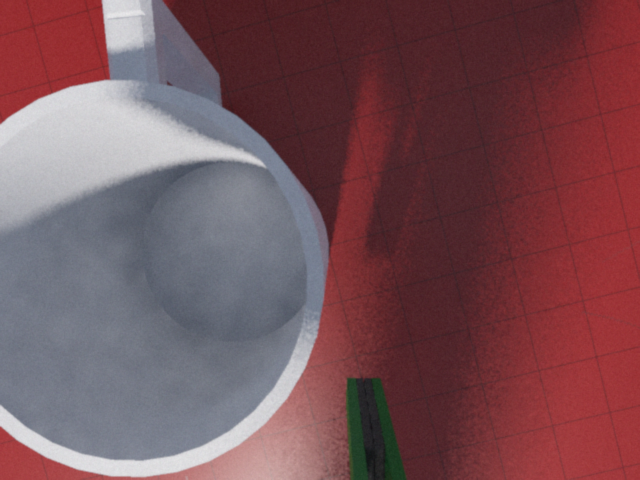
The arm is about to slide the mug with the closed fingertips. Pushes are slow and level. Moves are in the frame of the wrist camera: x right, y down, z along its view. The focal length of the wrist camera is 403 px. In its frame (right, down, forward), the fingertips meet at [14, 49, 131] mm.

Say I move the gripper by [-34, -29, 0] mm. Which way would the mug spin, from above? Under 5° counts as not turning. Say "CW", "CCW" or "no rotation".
no rotation

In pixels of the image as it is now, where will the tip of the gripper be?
[258, 301]
